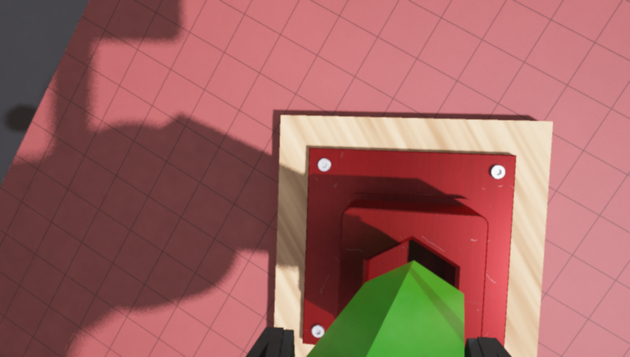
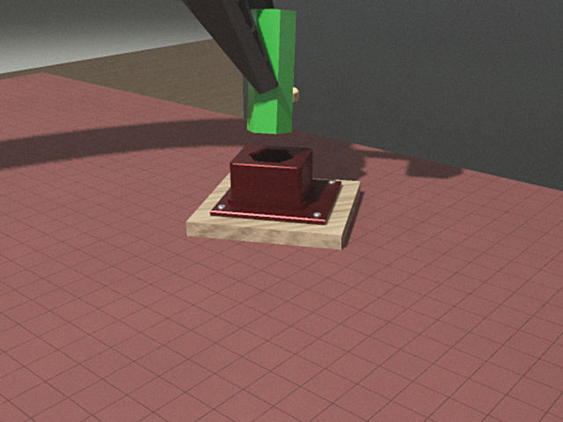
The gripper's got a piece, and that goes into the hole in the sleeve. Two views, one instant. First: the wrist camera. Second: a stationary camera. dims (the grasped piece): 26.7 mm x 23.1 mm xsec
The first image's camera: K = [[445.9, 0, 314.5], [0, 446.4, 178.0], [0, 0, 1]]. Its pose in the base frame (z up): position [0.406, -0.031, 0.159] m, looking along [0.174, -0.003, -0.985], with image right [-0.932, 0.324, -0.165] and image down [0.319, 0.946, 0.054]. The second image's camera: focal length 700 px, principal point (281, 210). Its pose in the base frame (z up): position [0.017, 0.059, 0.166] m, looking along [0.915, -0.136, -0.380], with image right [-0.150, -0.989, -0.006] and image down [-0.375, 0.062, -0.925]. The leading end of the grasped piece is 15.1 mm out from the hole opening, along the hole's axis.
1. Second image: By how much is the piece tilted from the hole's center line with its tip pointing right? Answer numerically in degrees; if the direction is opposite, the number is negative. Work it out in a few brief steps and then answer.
Tip at (269, 130)
50 mm back along its center line: (271, 43)
If it were straight, that would be at (268, 44)
The difference has a component of 3.8 px right
At about 1.77 px/mm, that's 3.8 / 1.77 = 2.1 mm
Its rear end leans asin(2.1 / 50) = 2° that way, so its tip points left
So: -2
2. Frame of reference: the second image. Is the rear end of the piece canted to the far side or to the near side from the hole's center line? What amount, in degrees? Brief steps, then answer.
If it were straight, the piece would be seen about 74° from end-on
It's seen about 83° from end-on
Its rear end leans 83 - 74 = 9° to the far side, so its tip points to the near side
So: 9° to the far side
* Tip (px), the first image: (411, 315)
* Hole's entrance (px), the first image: (409, 289)
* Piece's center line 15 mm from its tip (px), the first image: (403, 339)
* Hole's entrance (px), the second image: (272, 155)
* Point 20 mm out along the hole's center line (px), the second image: (271, 122)
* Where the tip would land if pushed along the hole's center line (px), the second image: (269, 155)
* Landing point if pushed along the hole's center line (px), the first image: (409, 295)
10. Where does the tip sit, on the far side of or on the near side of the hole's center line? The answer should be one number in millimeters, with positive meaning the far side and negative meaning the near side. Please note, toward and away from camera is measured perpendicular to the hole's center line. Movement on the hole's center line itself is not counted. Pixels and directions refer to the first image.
1.7
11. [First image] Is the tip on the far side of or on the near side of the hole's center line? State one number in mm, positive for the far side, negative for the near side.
1.7
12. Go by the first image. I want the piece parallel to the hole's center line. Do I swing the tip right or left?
Left
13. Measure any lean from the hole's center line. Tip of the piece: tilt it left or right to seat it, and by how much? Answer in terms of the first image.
Left by 9°
